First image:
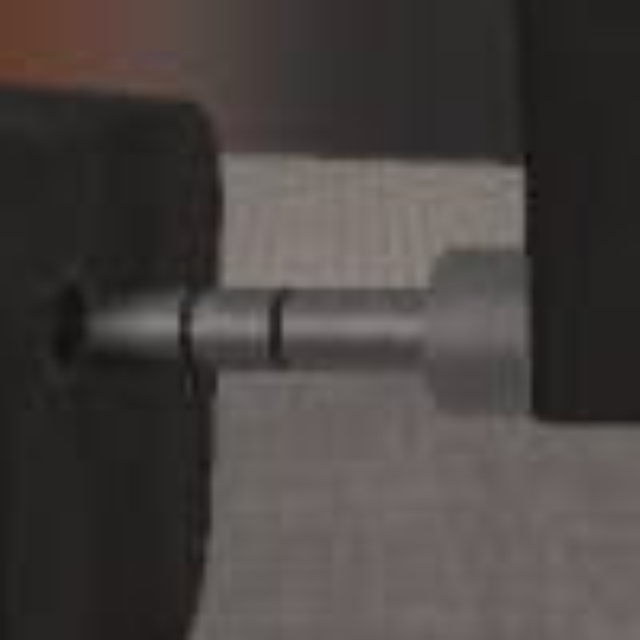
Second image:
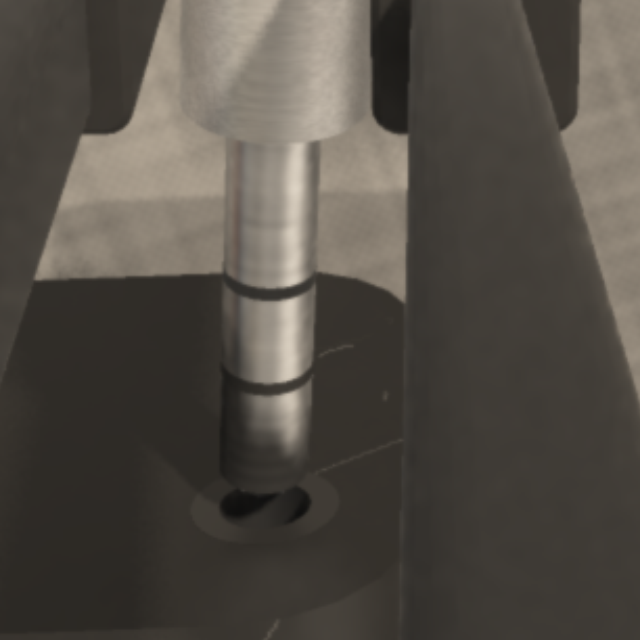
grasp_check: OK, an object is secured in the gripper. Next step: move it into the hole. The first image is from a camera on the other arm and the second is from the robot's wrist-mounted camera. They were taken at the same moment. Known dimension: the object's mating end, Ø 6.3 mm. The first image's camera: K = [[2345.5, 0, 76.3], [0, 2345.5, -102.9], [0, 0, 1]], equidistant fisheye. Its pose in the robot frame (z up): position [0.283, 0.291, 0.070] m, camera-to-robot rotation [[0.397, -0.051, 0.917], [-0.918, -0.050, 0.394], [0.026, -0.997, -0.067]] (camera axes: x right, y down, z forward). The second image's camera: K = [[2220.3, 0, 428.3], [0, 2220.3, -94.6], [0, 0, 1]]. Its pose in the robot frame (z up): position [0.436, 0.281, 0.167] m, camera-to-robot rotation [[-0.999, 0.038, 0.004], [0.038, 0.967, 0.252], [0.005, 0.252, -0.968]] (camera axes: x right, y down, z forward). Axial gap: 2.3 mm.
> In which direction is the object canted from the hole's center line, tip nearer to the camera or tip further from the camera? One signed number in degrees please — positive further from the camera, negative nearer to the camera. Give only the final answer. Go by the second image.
7

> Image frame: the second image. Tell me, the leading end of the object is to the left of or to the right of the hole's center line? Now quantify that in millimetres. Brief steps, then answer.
Tip at (263, 477), hole at (265, 505)
Gap along the axis ≈ 2.3 mm
Pushed straight in, it lands at (265, 506)
Its miss has a component of 0.3 px to the right
Scale that way ≈ 14.05 px/mm
Offset = 0.3 / 14.05 = 0.0 mm
So: 0.0 mm

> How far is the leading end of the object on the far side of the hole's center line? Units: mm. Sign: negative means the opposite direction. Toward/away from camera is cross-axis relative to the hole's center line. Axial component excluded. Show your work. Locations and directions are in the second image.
The second image: tip at (263, 477), hole at (265, 505)
The first image: tip at (94, 326), hole at (68, 324)
Let g be the gap along the axis, d the offset away from the second image's camera, and s the offset to the right in the second image
s ≈ 0.0 mm
In the second image it looks 1.9 mm out along the axis: 0.87 g + 0.49 d = 1.9
In the first image it looks -0.1 mm across the axis (down is positive): 0.93 d + 0.36 s = -0.1
Solving: g = 2.2 mm, d = -0.1 mm
So: -0.1

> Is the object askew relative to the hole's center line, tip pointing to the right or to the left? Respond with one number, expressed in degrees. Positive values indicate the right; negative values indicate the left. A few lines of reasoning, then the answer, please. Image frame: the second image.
Tip at (263, 477)
30 mm back along its center line: (274, 99)
If it were straight, that would be at (238, 78)
The difference has a component of 34.2 px to the right
At about 14.97 px/mm, that's 34.2 / 14.97 = 2.3 mm
Its rear end leans asin(2.3 / 30) = 4° that way, so its tip points to the left
So: -4

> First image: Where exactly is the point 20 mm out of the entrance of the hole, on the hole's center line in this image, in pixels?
(307, 354)

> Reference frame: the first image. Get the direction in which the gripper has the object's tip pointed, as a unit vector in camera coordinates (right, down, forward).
[-0.88, 0.07, 0.48]

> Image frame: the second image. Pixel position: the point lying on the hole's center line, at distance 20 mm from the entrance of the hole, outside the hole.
(248, 245)

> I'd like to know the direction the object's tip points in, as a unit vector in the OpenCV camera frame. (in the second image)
[-0.05, 0.93, 0.37]

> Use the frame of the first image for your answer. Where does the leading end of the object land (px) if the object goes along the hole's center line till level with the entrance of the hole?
(68, 323)

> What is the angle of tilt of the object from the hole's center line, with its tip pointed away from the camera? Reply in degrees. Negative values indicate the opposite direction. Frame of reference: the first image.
7

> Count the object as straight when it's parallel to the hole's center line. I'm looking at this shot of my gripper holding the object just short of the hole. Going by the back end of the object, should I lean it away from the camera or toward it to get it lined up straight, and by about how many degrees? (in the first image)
Away from the camera, 7°
